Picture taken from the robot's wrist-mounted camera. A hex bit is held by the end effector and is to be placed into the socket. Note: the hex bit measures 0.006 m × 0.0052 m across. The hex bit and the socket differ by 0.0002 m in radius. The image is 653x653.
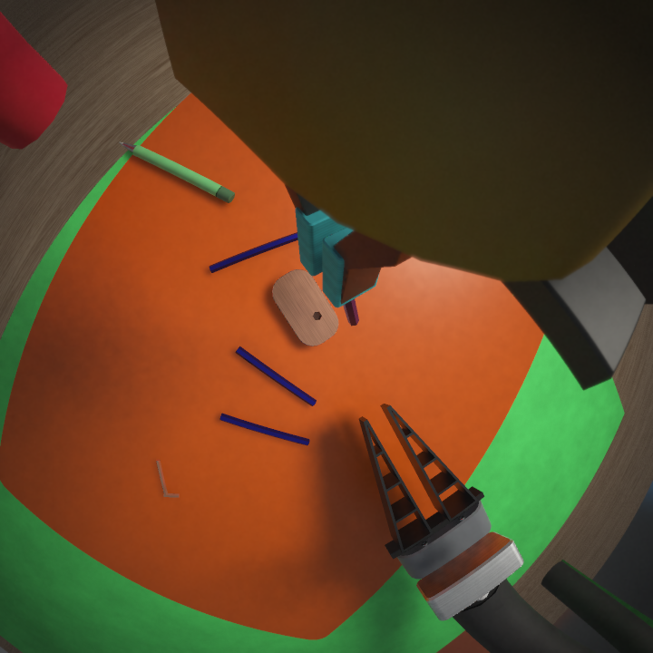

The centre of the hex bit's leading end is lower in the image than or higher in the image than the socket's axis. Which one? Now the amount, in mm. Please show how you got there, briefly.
Tip at (353, 321), socket at (317, 315)
Gap along the axis ≈ 59.7 mm
Pushed straight in, it lands at (329, 320)
Its miss has a component of 4.2 px down in the image
Scale that way ≈ 1.39 px/mm
Offset = 4.2 / 1.39 = 3.0 mm
Answer: Lower, 3.0 mm

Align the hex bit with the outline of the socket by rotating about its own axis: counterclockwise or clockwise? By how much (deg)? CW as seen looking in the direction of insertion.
Can't tell exactly from this view: somewhere between 20 degrees clockwise and 9 degrees counterclockwise. A closer look or another angle would help.

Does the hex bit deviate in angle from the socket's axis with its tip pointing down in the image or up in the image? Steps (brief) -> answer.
Tip at (353, 321)
20 mm back along its center line: (350, 307)
If it were straight, that would be at (365, 321)
The difference has a component of 14.0 px up in the image
At about 2.11 px/mm, that's 14.0 / 2.11 = 6.6 mm
Its rear end leans asin(6.6 / 20) = 19° that way, so its tip points down in the image
Answer: Down

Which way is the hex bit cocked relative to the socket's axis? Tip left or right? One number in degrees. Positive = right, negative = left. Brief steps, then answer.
Tip at (353, 321)
20 mm back along its center line: (350, 307)
If it were straight, that would be at (365, 321)
The difference has a component of 14.1 px left
At about 2.01 px/mm, that's 14.1 / 2.01 = 7.0 mm
Its rear end leans asin(7.0 / 20) = 20° that way, so its tip points right
Answer: 20
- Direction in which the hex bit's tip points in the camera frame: [0.16, 0.30, 0.94]
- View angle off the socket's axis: 10 degrees
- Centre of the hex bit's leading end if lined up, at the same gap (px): (337, 315)
